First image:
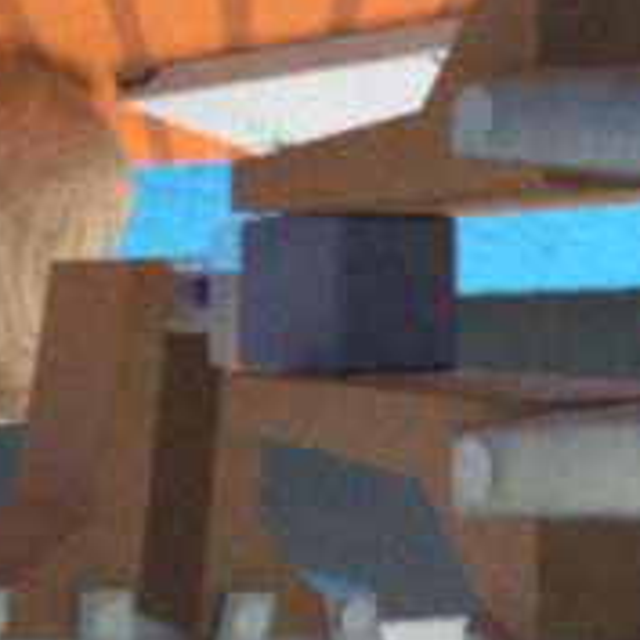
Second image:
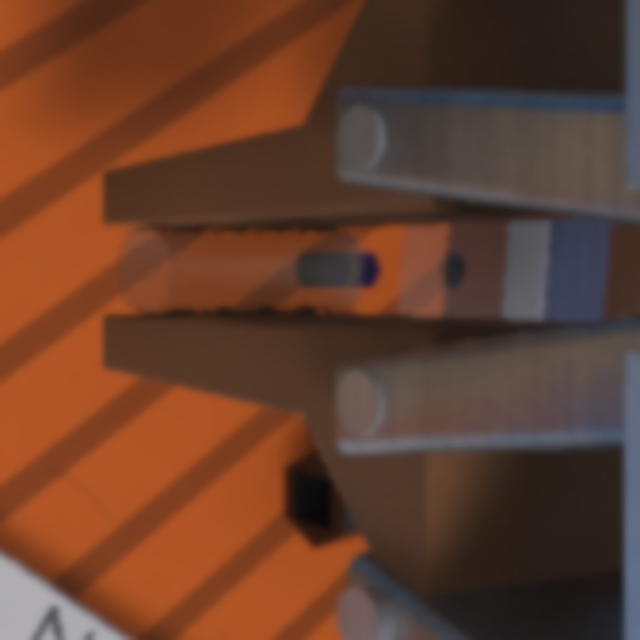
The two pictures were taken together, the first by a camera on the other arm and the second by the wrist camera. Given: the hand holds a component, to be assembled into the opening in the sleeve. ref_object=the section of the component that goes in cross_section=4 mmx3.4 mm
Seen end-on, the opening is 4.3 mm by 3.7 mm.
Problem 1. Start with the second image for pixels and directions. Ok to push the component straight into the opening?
Yes. It's lined up and straight, so slide it straight in.
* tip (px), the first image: (219, 293)
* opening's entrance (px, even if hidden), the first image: (269, 293)
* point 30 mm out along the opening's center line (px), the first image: (144, 293)
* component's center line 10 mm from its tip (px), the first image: (178, 293)
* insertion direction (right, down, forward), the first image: [0.50, 0.00, -0.86]
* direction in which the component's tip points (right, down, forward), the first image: [0.50, 0.00, -0.86]
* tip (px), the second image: (368, 269)
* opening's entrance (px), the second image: (451, 269)
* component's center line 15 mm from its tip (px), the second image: (244, 270)
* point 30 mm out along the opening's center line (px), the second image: (208, 270)
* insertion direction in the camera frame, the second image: [0.86, -0.01, 0.51]
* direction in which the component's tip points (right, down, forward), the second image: [0.86, -0.01, 0.51]
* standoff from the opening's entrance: 11 mm
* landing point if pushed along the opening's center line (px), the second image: (451, 269)
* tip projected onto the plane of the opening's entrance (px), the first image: (269, 293)
